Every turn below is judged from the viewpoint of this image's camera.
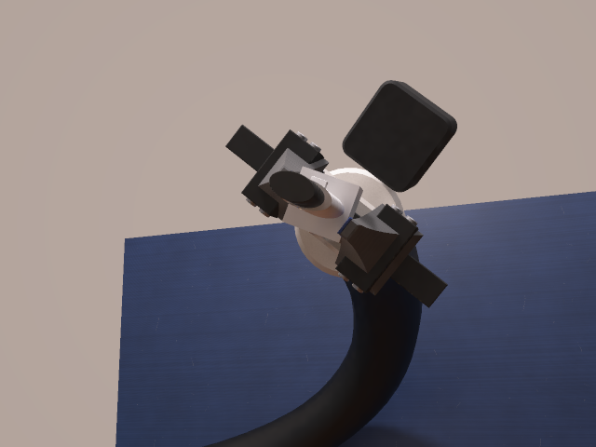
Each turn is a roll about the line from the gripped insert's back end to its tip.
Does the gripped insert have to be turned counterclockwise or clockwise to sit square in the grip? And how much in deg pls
clockwise, 18 degrees

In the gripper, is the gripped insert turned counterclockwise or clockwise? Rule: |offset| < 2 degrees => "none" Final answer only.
counterclockwise
